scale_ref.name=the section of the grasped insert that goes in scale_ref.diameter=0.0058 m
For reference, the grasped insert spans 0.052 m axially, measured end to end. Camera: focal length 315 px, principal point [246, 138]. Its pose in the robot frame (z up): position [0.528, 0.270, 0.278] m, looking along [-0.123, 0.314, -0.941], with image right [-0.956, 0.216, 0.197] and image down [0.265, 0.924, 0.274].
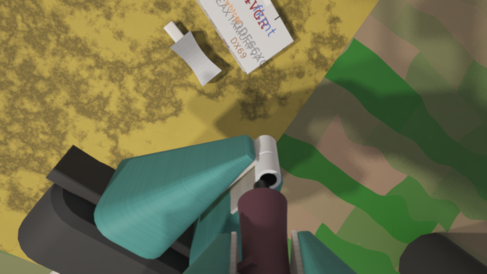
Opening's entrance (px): [268, 179]
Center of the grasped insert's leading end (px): [261, 185]
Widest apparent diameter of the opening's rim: 18 px
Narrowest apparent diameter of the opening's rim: 14 px
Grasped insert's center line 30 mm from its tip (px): [265, 262]
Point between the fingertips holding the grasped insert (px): [264, 248]
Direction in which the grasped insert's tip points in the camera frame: [0.00, -0.60, 0.80]
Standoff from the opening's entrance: 2 mm
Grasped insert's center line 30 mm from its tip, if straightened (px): [265, 258]
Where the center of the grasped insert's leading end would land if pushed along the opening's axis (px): [261, 182]
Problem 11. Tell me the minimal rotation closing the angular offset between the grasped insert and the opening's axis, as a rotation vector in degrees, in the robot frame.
[4, -1, -1]
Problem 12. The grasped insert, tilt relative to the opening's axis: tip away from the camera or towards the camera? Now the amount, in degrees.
Towards, 4°
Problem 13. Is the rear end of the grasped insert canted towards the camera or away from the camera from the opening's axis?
Away
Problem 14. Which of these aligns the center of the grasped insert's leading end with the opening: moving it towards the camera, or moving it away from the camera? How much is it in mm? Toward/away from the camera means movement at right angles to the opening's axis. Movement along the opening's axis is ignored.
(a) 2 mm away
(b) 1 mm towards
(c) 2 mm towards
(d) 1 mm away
b
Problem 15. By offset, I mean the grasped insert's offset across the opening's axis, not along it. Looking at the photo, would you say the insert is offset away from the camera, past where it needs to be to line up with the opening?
Yes
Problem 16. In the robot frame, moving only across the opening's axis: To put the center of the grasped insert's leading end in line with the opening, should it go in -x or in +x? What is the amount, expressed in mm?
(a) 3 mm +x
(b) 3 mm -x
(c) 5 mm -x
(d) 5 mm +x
b
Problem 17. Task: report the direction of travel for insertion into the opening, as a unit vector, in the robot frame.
[-0.25, -0.23, -0.94]
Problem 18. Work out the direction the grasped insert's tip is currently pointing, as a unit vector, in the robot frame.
[-0.26, -0.30, -0.92]
